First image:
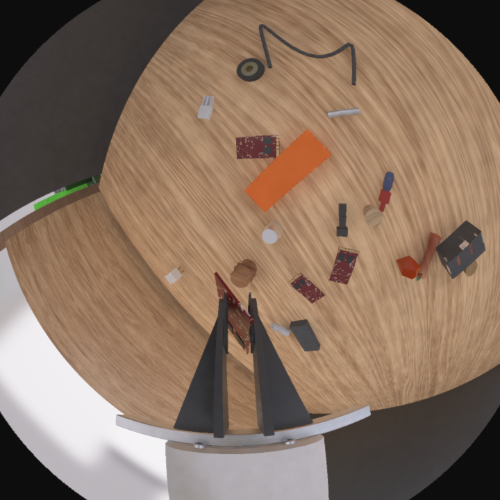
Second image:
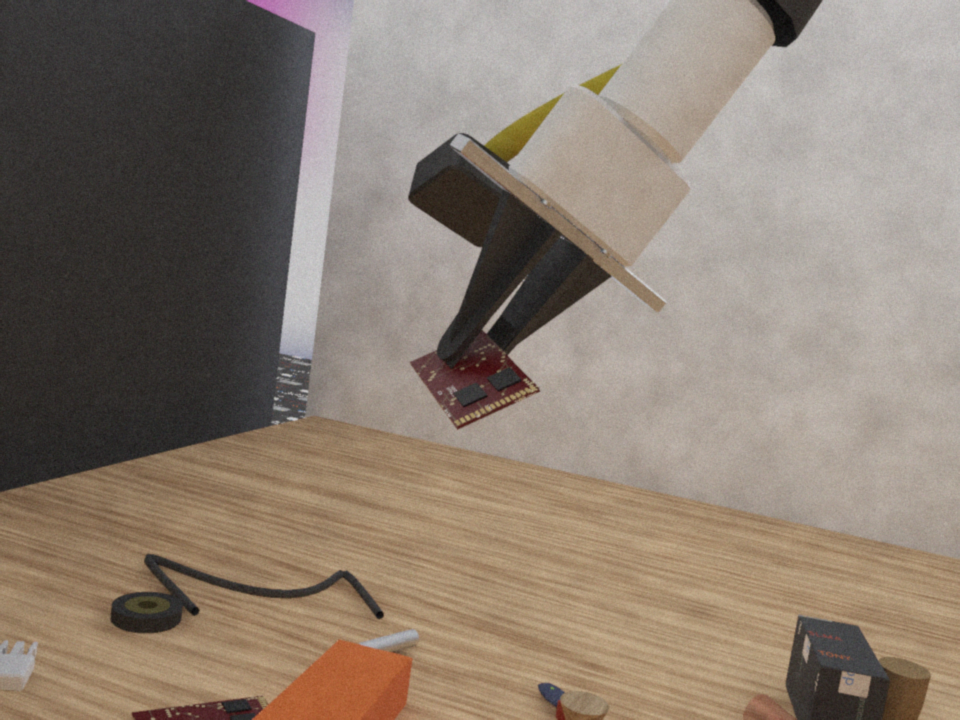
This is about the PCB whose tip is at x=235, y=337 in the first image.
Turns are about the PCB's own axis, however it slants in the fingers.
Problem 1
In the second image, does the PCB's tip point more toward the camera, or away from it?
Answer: toward
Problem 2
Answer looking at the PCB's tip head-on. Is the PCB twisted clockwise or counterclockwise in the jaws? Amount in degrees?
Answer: clockwise, 32°
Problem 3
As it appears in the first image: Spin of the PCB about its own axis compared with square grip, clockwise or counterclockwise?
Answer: counterclockwise
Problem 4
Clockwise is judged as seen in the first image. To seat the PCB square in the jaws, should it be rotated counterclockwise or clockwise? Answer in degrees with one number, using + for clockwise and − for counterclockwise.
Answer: 32
